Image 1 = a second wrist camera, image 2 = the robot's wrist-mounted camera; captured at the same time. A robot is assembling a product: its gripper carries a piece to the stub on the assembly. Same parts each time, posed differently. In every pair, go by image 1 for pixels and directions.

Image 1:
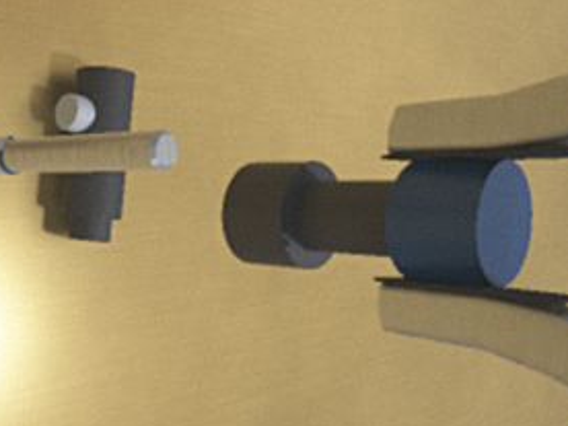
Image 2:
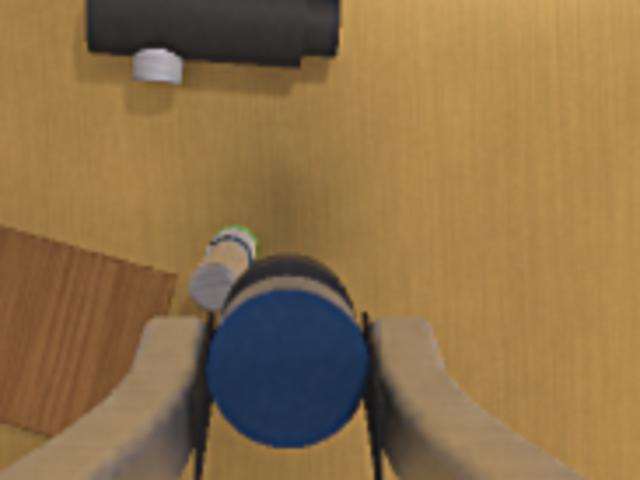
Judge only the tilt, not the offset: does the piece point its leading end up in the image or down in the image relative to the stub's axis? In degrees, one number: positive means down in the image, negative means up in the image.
0

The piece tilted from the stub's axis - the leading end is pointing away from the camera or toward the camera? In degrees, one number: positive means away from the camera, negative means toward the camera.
0

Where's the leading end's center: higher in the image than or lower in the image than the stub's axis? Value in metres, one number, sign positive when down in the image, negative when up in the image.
0.0123
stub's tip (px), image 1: (167, 150)

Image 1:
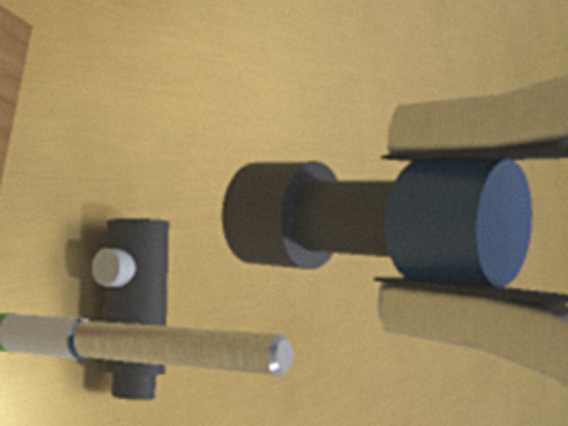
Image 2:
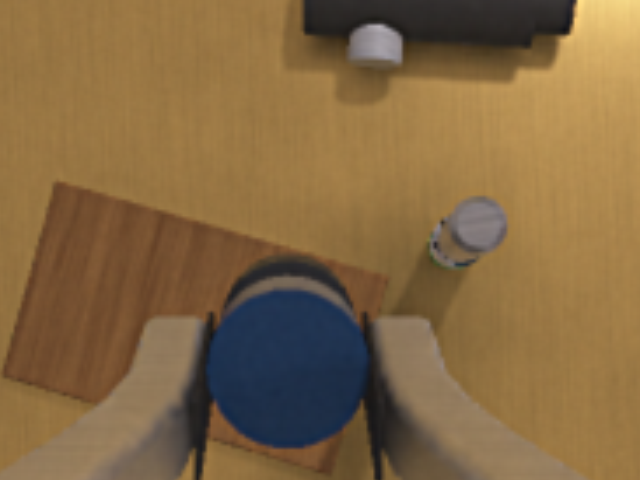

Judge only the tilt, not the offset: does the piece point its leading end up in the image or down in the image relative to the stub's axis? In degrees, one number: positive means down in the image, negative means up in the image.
-5

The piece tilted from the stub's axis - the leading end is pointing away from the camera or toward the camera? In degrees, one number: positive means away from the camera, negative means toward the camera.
6

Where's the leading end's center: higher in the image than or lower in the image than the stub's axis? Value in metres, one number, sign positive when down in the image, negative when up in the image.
-0.0269
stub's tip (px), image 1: (284, 355)

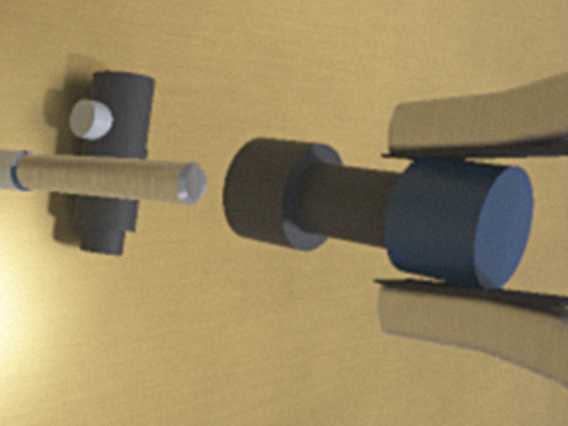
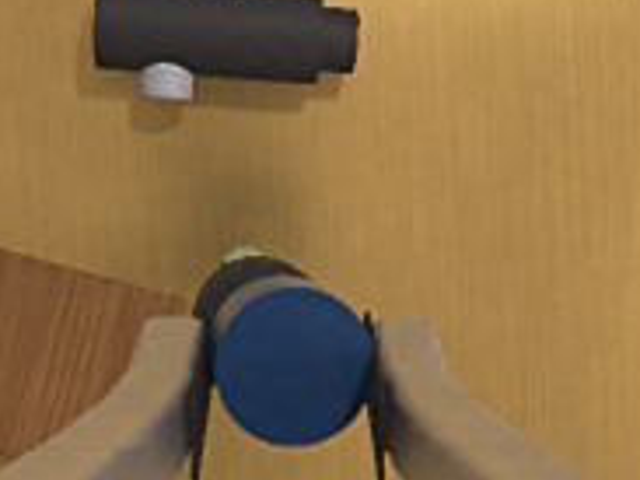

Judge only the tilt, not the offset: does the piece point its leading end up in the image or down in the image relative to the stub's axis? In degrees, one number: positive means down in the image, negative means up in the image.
-4

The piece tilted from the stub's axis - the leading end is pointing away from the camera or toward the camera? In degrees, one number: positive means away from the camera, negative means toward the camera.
0
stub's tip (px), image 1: (196, 183)

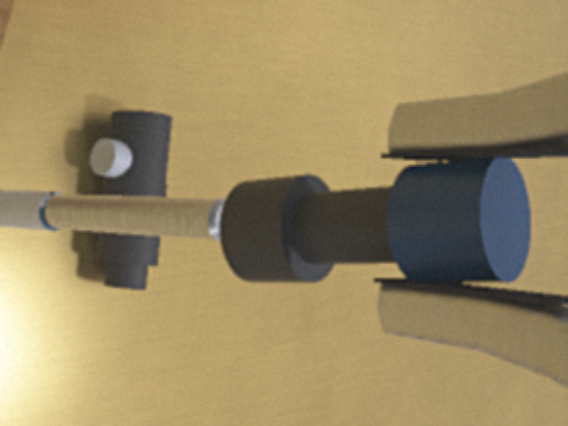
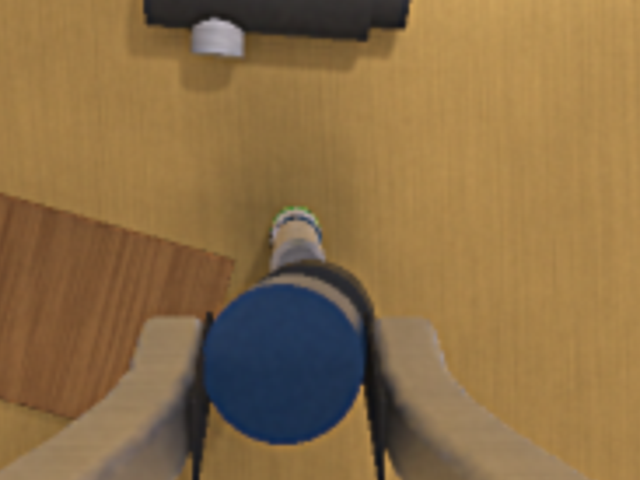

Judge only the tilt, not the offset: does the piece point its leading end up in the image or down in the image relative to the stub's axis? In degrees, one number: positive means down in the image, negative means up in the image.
5

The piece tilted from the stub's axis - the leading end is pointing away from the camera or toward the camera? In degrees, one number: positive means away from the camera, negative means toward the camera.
-2

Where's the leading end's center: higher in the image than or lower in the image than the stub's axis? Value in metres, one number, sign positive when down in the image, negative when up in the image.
0.0019
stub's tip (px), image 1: (225, 220)

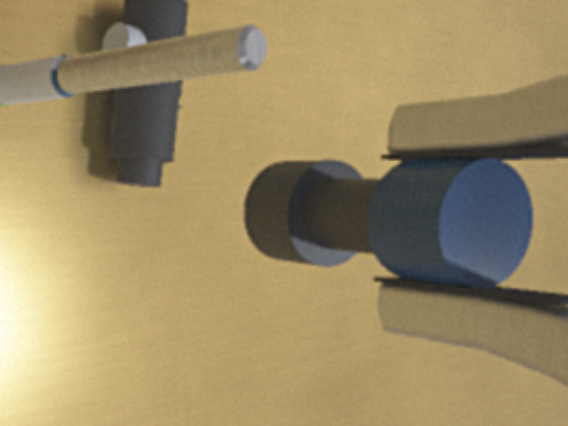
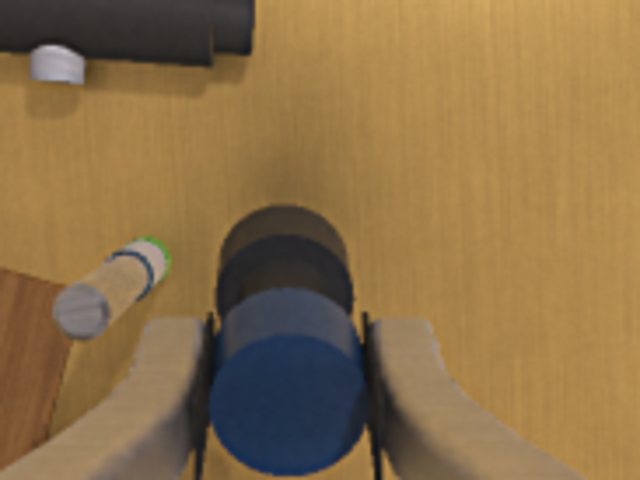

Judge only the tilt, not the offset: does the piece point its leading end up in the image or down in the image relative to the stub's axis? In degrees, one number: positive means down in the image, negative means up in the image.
1

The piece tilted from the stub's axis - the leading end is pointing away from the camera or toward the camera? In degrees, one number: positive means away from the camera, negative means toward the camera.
16

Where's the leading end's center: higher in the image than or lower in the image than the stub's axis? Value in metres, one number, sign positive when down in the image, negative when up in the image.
0.0306
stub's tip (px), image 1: (256, 46)
